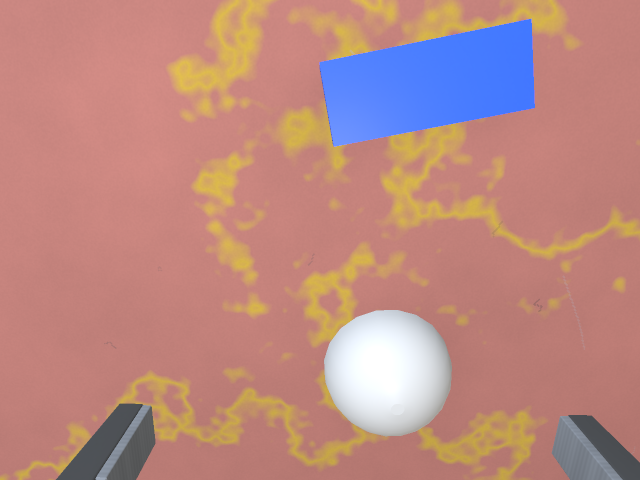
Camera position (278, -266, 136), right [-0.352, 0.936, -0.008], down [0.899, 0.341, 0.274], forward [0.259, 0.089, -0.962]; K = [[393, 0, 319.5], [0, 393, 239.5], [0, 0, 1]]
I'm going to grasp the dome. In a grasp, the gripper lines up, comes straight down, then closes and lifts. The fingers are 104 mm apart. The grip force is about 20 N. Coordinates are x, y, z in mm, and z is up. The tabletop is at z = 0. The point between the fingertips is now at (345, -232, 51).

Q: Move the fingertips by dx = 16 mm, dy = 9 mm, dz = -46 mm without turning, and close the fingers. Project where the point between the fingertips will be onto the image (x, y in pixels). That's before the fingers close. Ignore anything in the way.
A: (351, 380)

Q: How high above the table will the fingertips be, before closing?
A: 5 mm

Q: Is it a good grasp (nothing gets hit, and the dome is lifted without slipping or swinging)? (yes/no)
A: yes
